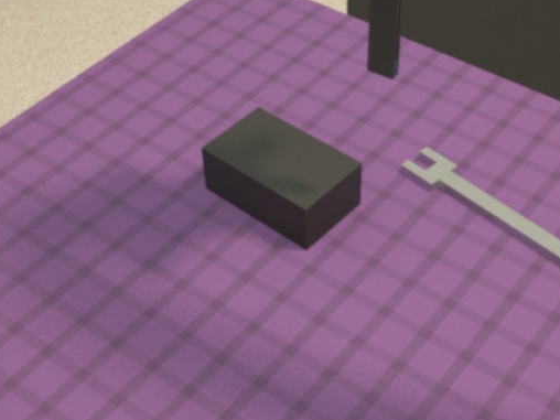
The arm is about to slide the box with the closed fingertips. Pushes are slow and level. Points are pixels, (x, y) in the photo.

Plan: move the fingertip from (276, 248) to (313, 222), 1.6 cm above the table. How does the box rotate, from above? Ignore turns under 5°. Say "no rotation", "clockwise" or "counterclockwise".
counterclockwise
